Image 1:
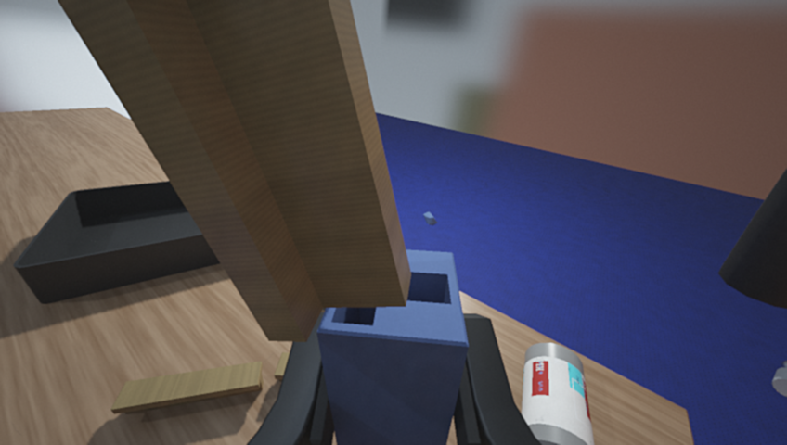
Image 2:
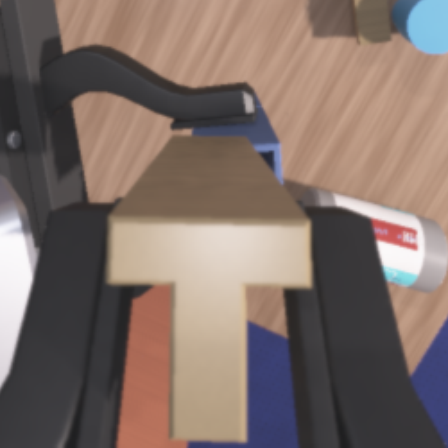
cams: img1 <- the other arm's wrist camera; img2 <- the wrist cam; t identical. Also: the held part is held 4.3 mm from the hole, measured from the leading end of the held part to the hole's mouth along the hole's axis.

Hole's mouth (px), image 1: (396, 284)
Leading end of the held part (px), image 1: (351, 292)
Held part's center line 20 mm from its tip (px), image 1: (306, 168)
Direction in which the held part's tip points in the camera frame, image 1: [0.21, 0.86, 0.46]
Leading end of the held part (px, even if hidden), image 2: (208, 173)
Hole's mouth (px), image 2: (239, 189)
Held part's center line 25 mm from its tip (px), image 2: (208, 192)
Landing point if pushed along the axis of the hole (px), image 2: (208, 167)
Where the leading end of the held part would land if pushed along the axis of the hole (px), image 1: (353, 312)
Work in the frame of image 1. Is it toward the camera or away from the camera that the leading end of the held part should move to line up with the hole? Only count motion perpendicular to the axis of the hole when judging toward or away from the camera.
Away
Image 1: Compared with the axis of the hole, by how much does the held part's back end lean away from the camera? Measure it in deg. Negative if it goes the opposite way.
+1
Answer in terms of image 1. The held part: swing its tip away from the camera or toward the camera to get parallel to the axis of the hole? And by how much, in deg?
Away, 1°
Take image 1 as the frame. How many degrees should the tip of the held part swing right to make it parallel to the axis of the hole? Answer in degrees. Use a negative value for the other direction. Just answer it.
-12
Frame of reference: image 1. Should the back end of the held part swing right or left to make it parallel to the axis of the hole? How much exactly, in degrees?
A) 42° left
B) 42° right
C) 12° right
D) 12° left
C
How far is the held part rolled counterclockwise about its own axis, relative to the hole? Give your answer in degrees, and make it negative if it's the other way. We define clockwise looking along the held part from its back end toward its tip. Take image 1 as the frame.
-5
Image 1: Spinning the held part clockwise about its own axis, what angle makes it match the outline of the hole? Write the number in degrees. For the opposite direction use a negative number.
-5
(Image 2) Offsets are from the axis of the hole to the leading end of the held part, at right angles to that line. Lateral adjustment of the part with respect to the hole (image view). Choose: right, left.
Right
